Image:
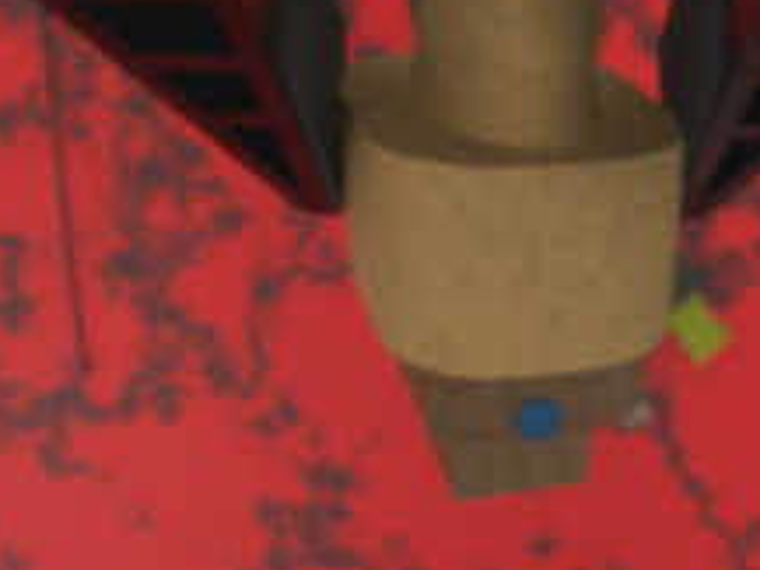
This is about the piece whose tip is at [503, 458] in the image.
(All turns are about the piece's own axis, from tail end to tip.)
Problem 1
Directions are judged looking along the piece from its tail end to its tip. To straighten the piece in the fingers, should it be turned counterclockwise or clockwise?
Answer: Clockwise
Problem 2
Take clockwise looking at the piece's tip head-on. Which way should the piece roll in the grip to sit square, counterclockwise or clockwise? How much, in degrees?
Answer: Counterclockwise, 15°
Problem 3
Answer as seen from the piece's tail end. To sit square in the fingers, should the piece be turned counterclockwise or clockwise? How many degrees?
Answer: Clockwise, 15°
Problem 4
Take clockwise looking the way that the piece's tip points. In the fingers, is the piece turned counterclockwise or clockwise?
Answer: Counterclockwise
